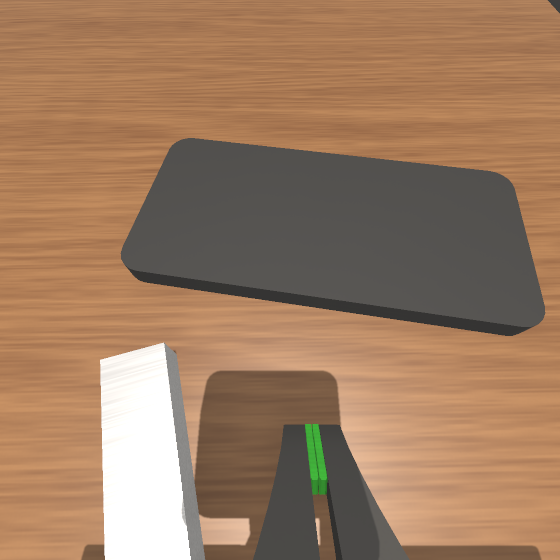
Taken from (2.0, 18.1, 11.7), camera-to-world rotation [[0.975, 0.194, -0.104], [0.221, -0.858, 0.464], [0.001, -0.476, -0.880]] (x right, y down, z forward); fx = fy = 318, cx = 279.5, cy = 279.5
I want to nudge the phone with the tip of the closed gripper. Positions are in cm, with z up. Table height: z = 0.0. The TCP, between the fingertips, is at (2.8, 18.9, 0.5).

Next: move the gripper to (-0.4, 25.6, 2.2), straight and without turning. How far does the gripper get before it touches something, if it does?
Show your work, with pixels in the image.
Path of the gripper's tip: (311, 430) to (261, 217)
Height above the table: 0.5 cm to 2.2 cm
Nothing is in the way.
Answer: All the way
